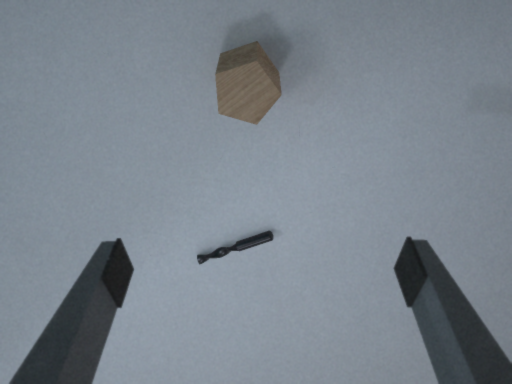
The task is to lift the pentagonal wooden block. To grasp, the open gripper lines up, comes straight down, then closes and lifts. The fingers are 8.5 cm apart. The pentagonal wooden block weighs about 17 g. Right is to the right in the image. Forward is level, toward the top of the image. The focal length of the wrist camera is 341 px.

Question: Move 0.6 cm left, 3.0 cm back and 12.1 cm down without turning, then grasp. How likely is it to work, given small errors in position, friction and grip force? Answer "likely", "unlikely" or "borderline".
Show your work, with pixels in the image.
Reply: Open fingertips: (184, 131) and (318, 130)
Their height above the table: 1.7 cm
Way in: clear.
Between the pads: nothing. They close 0.4 cm to the side of it.
Answer: unlikely

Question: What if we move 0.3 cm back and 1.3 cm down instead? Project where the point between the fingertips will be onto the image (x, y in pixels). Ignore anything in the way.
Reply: (262, 228)

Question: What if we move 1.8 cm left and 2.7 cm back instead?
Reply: (212, 299)

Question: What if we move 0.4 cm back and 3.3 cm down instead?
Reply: (262, 193)

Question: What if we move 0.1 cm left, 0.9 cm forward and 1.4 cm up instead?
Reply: (259, 276)

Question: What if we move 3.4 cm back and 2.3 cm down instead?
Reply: (261, 259)

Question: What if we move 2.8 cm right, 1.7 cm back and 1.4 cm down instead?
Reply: (337, 250)

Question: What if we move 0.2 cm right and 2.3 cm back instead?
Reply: (267, 293)

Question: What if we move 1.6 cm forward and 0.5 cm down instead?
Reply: (263, 205)
